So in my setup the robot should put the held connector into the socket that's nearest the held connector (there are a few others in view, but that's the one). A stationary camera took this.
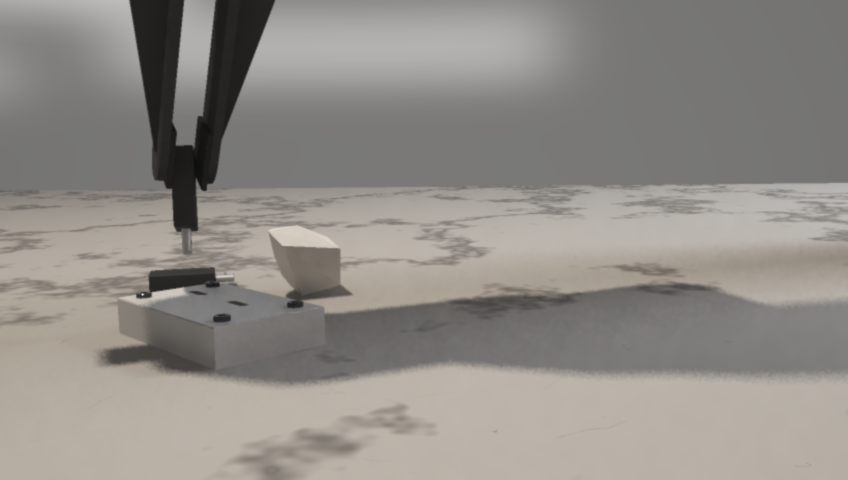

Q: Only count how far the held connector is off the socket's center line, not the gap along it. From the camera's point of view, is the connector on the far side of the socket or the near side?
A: The near side

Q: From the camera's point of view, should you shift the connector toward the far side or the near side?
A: The far side

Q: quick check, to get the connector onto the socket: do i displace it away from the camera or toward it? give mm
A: away from the camera, 2.9 mm

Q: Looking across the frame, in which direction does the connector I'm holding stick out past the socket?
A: To the left.

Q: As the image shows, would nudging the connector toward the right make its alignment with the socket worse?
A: No

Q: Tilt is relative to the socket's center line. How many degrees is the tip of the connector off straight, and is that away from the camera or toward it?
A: 14°, toward the camera
